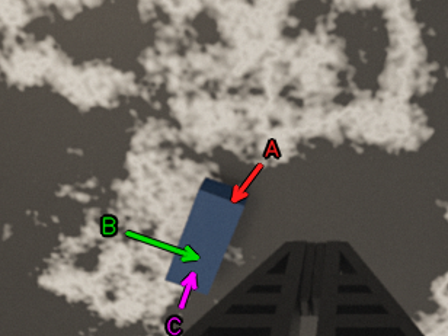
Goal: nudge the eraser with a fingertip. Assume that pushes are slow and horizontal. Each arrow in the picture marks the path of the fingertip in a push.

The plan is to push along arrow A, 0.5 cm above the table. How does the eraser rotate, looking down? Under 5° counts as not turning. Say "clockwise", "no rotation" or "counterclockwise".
no rotation

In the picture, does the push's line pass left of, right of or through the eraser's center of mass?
Through it

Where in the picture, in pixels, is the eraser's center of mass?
[206, 237]

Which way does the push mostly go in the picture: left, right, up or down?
down

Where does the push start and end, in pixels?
From [260, 165] to [233, 200]
